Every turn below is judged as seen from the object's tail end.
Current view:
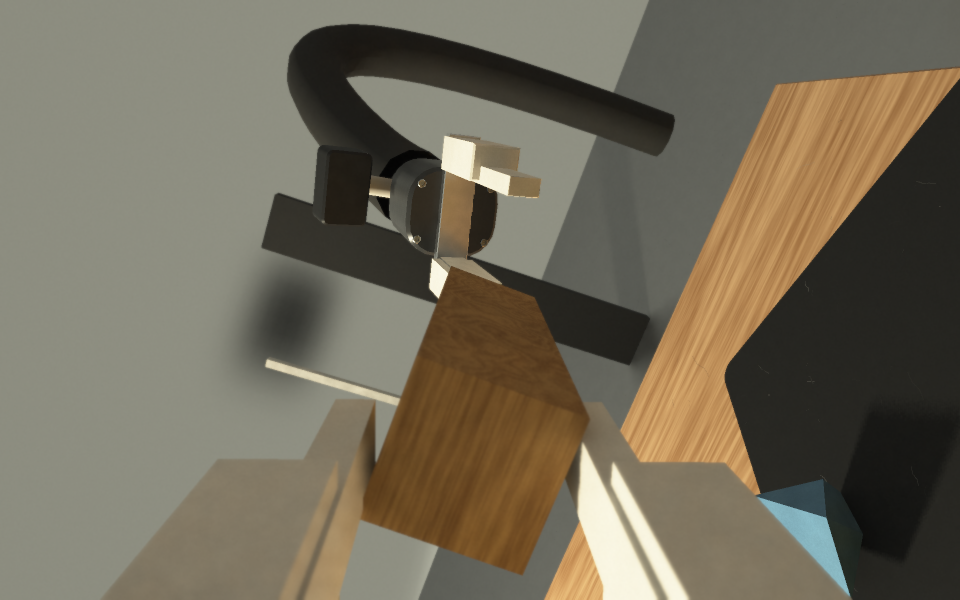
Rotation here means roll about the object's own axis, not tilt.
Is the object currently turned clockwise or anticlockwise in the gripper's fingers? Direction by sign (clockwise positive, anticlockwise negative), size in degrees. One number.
19
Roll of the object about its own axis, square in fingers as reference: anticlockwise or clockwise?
clockwise
